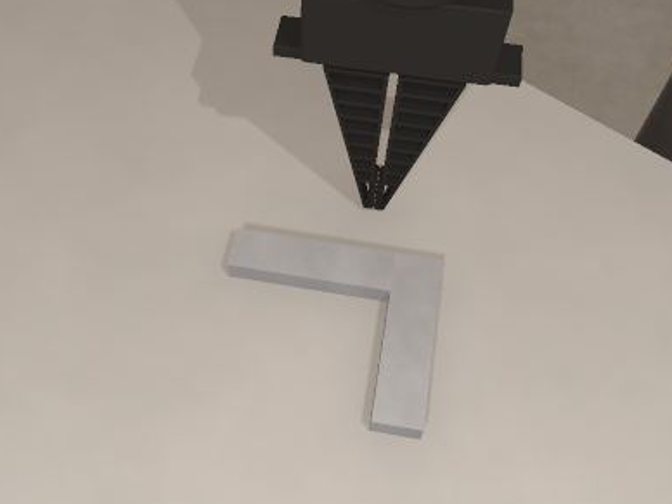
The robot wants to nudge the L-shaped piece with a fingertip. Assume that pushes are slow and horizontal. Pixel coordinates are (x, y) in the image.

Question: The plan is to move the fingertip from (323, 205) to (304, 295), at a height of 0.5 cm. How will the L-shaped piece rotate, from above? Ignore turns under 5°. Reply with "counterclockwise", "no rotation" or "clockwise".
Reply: counterclockwise
